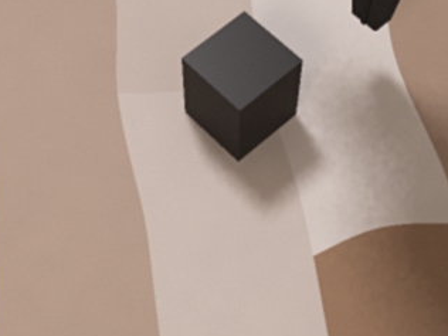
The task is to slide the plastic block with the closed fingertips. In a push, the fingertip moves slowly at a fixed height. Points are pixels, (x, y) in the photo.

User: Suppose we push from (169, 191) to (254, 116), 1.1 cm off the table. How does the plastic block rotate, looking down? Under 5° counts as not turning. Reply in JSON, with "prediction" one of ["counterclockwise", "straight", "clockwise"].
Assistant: {"prediction": "counterclockwise"}
